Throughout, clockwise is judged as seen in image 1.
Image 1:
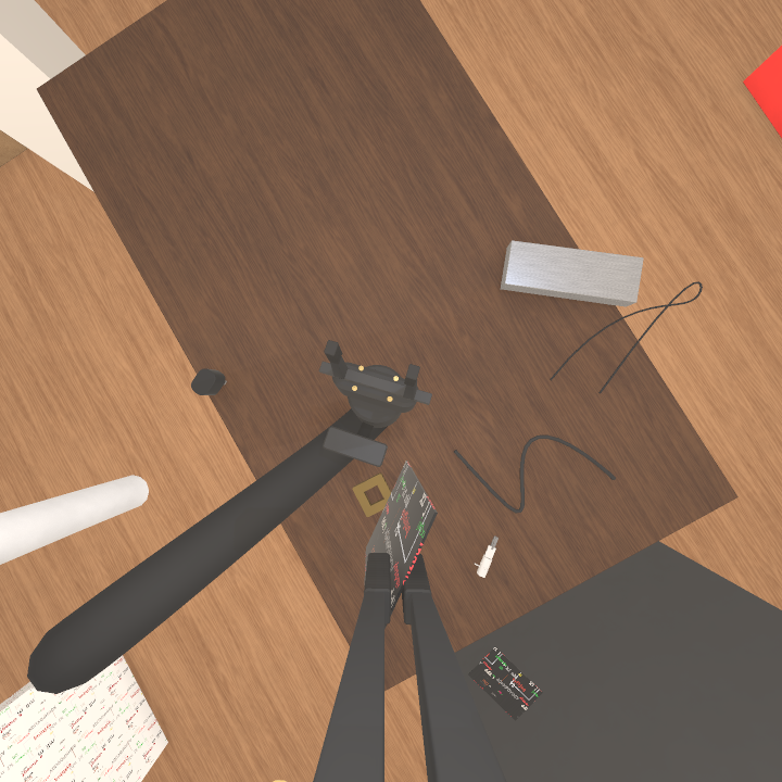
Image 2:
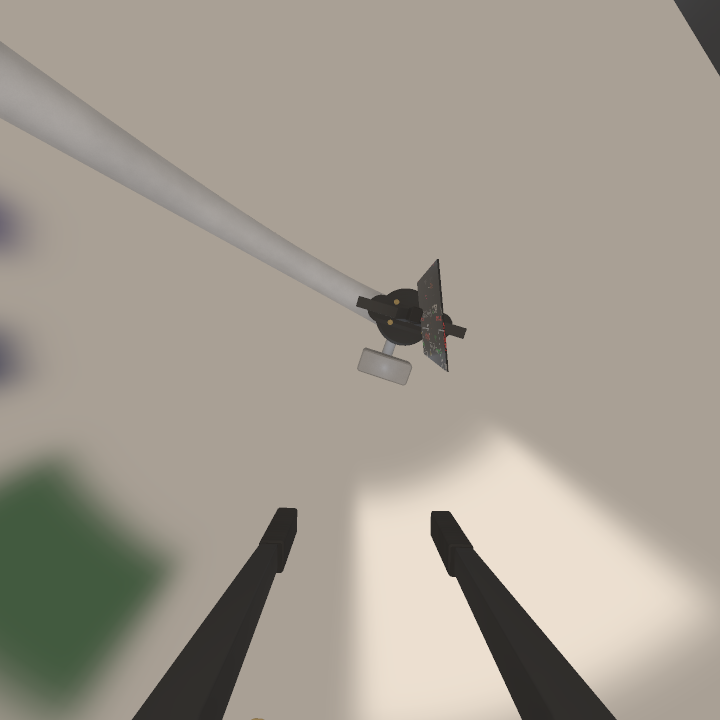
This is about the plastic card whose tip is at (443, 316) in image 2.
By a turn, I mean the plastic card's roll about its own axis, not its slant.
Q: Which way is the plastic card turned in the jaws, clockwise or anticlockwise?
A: Clockwise
